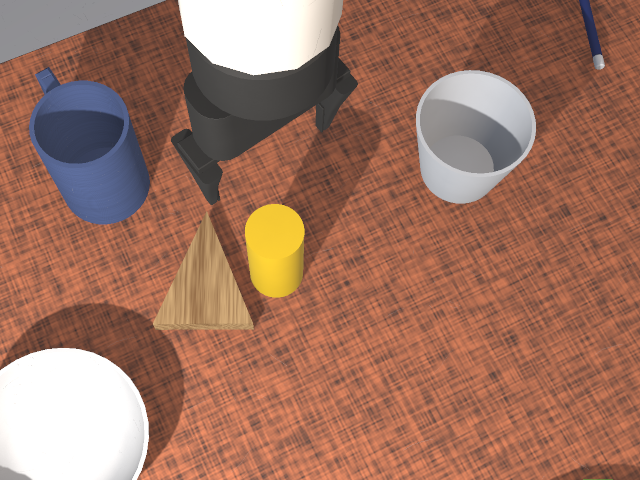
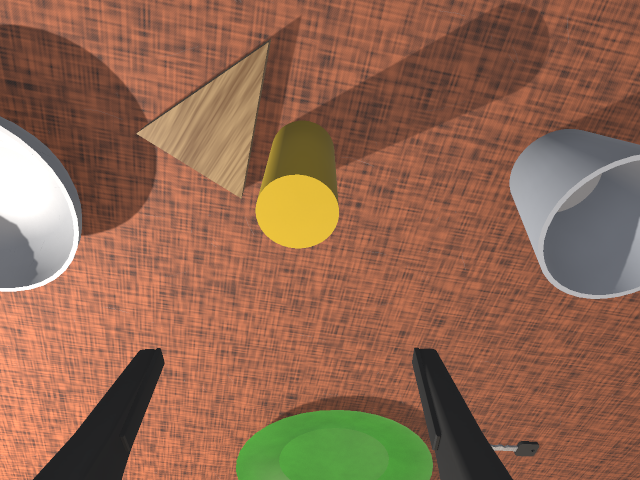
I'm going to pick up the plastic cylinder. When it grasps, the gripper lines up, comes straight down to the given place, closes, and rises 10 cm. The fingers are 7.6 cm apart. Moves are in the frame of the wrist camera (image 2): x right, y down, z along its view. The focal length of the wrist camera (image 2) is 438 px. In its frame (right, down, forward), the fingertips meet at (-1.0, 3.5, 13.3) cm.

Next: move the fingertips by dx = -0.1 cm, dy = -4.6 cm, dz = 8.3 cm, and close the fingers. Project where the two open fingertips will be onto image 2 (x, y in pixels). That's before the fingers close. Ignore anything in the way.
(221, 218) and (375, 217)

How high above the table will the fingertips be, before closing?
9.4 cm

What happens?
The fingers miss it, and close on air.

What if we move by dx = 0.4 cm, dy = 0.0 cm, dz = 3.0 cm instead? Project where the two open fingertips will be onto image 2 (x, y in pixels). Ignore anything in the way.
(204, 333) and (407, 333)

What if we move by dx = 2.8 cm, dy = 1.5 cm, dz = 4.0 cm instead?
(270, 366) and (461, 366)

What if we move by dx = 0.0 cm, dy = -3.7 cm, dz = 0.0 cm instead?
(163, 233) and (412, 232)

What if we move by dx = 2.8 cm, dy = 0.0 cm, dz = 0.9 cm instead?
(258, 347) and (491, 347)

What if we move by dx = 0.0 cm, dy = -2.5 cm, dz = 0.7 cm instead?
(170, 271) and (408, 270)

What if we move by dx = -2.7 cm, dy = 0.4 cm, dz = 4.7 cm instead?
(139, 333) and (324, 333)

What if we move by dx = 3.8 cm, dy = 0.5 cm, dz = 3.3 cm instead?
(294, 344) and (494, 344)
